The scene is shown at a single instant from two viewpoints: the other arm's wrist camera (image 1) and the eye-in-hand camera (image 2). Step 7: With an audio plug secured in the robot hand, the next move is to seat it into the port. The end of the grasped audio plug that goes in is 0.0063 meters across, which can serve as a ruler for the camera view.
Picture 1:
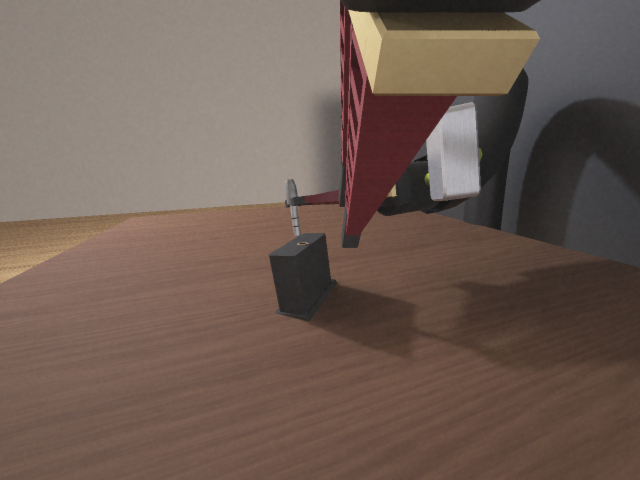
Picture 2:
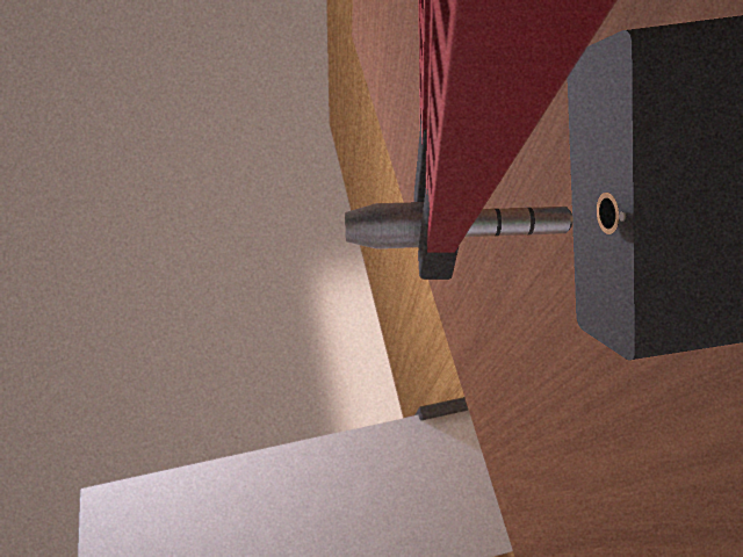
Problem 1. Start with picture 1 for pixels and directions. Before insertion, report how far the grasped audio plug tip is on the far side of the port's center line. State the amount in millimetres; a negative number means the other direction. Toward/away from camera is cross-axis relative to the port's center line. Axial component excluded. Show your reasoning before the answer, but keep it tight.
Picture 1: leading end at [297, 236], port at [302, 243]
Picture 2: leading end at [568, 219], port at [607, 213]
Let g be the gap along the axis, d the offset away from picture 1's camera, and s the offset to the right in picture 1
s ≈ -3.1 mm
In picture 1 it looks 7.4 mm out along the axis: 0.96 g + 0.27 d = 7.4
In picture 2 it looks 0.2 mm across the axis (down is positive): -0.94 d - 0.35 s = 0.2
Solving: g = 7.4 mm, d = 0.9 mm
So: 0.9
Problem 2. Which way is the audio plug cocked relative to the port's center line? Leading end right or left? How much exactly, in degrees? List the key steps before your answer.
Leading end at [297, 236]
50 mm back along its center line: [289, 181]
If it were straight, that would be at [289, 181]
The difference has a component of 0.7 px right
At about 1.13 px/mm, that's 0.7 / 1.13 = 0.6 mm
Its tail end leans asin(0.6 / 50) = 1° that way, so its leading end points left
So: Left, 1°
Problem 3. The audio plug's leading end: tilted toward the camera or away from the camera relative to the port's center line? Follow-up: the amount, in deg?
Toward, 6°
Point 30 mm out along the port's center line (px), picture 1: [297, 211]
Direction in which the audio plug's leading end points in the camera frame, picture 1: [0.13, 0.98, 0.17]
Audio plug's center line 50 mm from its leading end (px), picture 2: [352, 227]
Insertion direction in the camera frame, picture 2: [0.99, -0.14, 0.04]
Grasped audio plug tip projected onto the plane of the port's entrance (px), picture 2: [600, 215]
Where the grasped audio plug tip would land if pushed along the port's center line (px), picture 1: [298, 243]
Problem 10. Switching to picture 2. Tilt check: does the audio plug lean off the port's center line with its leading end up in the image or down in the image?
Down
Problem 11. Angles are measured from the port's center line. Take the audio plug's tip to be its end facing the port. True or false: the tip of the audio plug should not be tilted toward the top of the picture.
False
